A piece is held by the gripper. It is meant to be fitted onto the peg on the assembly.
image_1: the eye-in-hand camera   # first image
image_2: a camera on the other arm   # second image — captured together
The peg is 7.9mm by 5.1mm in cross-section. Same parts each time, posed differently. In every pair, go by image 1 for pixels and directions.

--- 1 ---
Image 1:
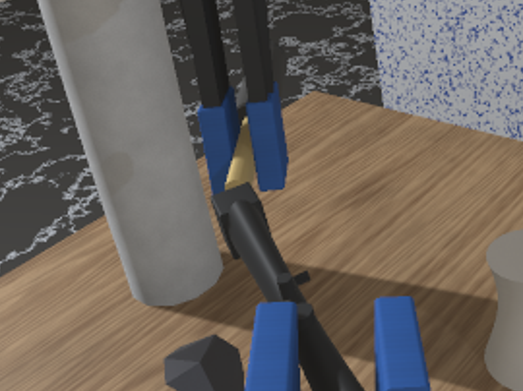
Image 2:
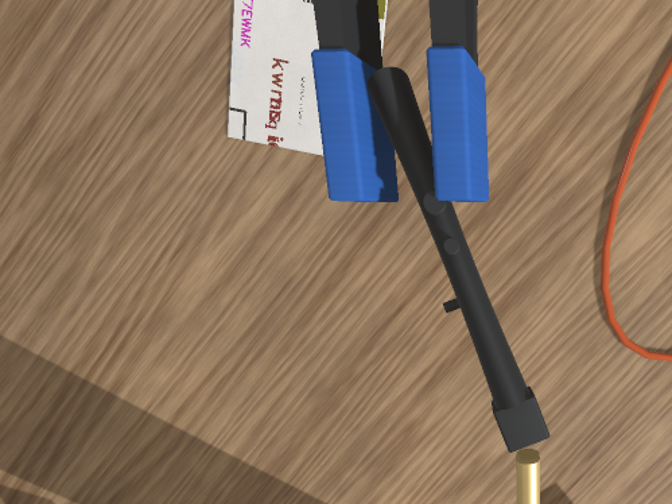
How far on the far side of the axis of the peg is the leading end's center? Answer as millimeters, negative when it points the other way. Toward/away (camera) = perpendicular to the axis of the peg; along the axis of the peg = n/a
1.8
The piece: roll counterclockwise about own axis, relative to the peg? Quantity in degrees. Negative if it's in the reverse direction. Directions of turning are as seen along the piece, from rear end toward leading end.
6
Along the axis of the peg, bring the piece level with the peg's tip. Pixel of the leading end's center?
[238, 203]

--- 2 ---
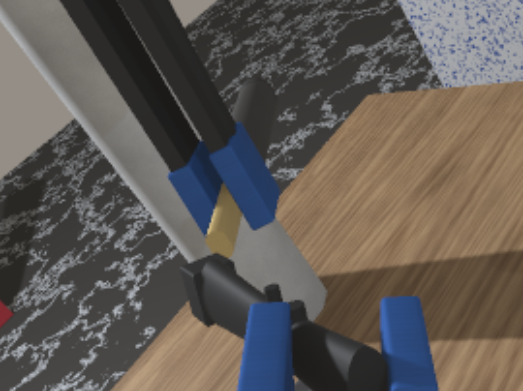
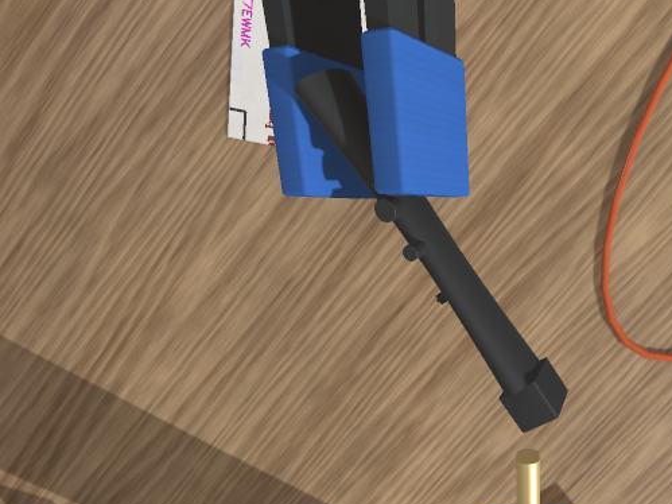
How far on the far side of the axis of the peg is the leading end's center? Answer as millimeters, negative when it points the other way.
5.2
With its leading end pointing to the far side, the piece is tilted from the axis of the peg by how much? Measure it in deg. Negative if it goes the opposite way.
24
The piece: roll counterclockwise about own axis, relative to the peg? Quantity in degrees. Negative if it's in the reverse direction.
-17
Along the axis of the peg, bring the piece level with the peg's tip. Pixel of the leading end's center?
[211, 263]

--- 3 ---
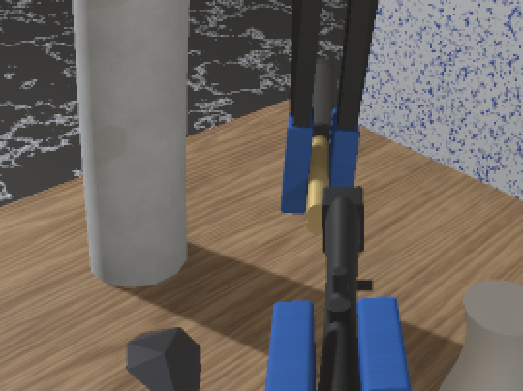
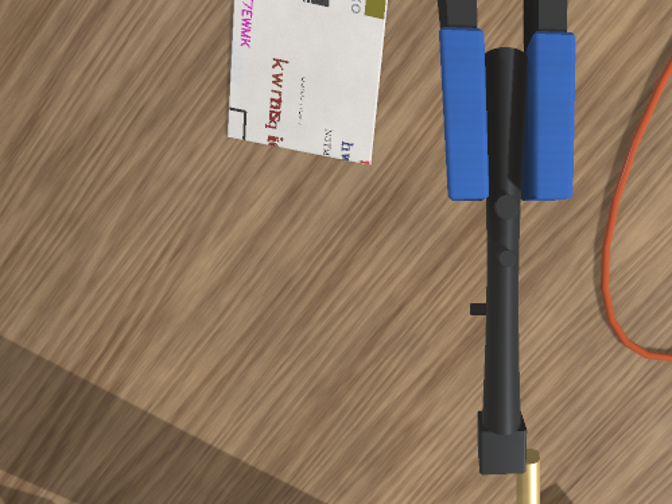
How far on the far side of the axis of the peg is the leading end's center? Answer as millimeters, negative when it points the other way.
-2.6
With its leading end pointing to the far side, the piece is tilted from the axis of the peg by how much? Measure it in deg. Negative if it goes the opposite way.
-1
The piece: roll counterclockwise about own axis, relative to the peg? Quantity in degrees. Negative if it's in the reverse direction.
7
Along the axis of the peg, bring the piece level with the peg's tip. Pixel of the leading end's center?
[343, 208]

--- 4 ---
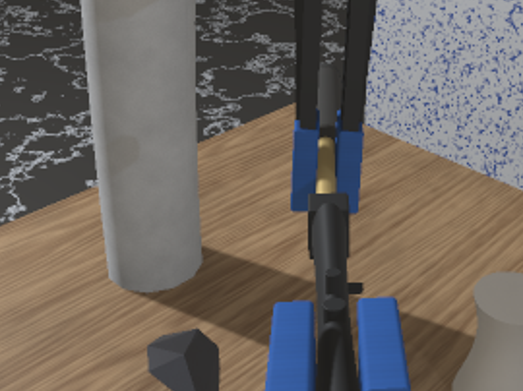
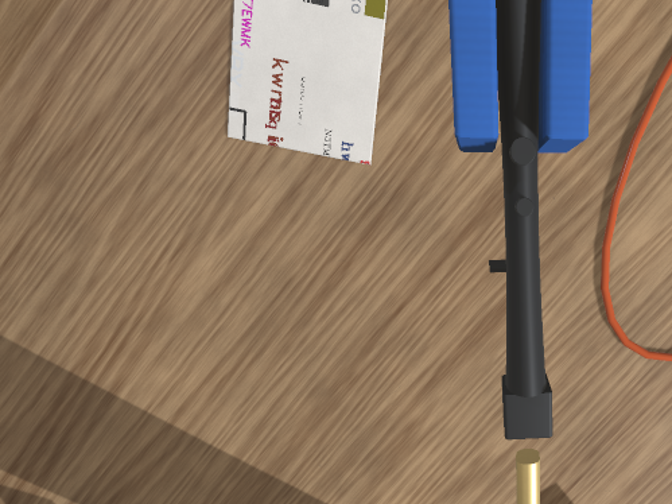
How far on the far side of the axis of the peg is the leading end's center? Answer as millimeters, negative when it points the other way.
-4.6
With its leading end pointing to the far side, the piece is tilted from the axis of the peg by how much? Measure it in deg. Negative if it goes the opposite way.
1
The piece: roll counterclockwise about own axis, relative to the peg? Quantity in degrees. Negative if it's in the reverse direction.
4
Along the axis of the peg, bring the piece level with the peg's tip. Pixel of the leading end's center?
[327, 199]

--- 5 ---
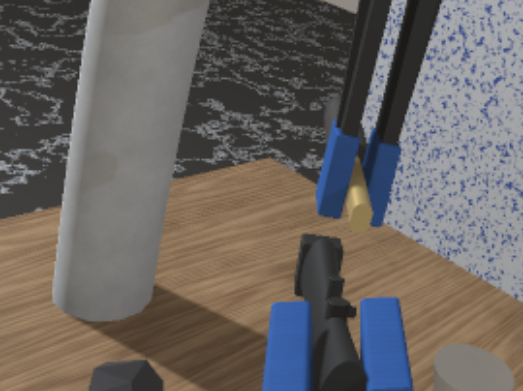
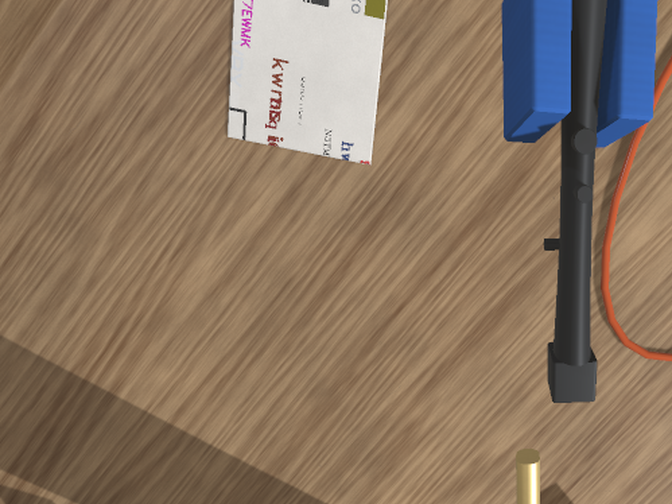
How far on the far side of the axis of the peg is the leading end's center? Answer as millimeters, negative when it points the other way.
4.1
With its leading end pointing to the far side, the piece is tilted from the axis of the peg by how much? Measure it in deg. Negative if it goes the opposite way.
7
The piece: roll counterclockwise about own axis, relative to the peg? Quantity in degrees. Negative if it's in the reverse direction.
3
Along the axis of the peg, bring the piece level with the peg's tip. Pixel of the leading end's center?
[316, 239]
